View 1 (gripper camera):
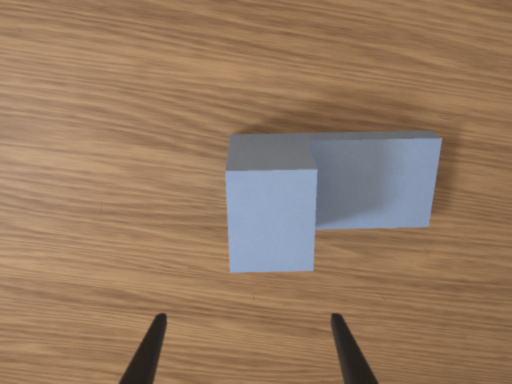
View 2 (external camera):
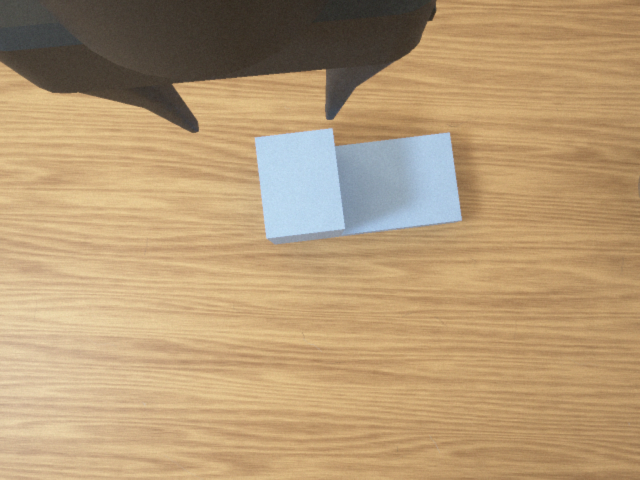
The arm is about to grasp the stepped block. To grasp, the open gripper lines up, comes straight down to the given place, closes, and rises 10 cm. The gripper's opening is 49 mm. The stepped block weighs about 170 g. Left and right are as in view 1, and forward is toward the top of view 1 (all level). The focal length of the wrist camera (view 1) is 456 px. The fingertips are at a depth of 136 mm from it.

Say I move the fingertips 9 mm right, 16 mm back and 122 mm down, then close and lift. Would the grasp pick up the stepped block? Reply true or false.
true

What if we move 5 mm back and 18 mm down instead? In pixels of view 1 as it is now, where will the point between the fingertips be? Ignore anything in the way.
[249, 295]

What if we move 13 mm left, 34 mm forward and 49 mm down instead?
[212, 158]

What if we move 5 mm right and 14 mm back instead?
[265, 355]

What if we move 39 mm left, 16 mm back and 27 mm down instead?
[143, 307]

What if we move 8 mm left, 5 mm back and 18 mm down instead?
[224, 296]

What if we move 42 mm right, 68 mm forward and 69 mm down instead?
[359, 54]

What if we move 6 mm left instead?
[228, 318]
